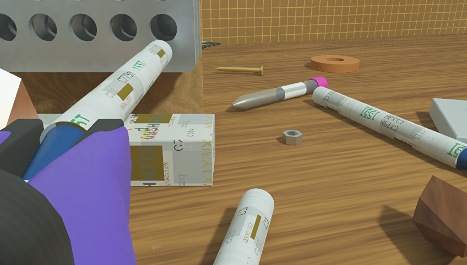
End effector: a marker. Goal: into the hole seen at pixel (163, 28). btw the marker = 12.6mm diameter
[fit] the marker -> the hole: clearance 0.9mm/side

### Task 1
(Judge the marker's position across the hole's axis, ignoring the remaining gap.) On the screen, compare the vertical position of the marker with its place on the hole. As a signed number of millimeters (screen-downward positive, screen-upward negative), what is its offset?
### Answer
+10.5 mm
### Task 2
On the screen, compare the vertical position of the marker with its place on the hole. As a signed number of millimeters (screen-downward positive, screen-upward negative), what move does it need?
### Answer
-10.5 mm
